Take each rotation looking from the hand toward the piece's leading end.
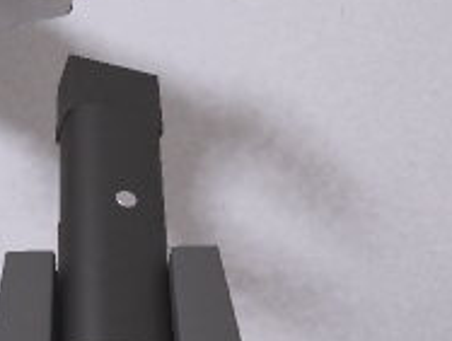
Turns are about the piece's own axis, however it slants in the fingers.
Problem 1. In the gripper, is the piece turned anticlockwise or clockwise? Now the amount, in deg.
19 deg clockwise

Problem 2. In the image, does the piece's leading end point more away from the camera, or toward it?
away
